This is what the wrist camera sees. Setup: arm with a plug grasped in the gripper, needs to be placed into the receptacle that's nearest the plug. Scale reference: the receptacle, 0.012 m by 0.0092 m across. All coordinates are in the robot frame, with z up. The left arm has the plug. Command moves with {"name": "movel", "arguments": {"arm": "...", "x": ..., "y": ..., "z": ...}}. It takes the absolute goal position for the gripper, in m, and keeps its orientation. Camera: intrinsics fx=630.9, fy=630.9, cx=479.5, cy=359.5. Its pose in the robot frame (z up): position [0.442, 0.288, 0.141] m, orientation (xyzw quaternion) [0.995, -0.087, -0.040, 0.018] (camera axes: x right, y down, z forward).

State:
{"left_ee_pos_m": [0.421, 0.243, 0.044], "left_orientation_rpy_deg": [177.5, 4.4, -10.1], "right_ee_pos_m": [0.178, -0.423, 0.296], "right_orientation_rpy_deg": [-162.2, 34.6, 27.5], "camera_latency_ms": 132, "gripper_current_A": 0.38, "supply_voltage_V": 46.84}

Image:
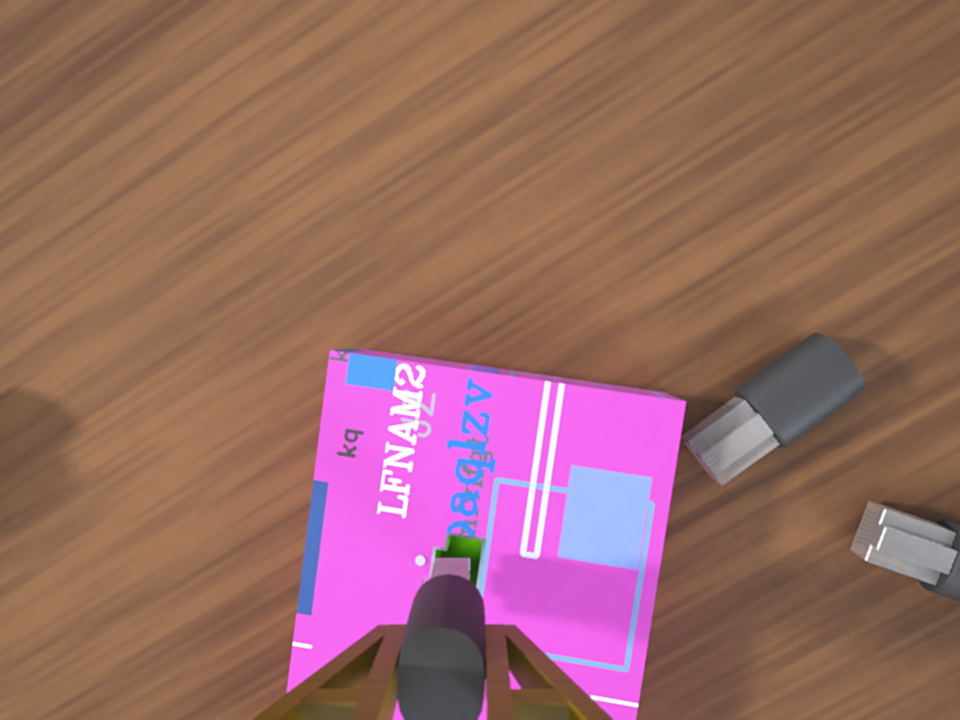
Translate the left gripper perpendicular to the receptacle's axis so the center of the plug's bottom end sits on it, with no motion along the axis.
{"name": "movel", "arguments": {"arm": "left", "x": 0.422, "y": 0.244, "z": 0.044}}
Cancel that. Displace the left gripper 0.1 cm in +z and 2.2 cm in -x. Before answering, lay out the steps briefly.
Now at [0.421, 0.243, 0.044]
Move by [-0.022, 0.000, 0.001]
x: 0.421 - 0.022 = 0.399
y: 0.243 + 0.000 = 0.243
z: 0.044 + 0.001 = 0.045
Final answer: {"name": "movel", "arguments": {"arm": "left", "x": 0.399, "y": 0.243, "z": 0.045}}
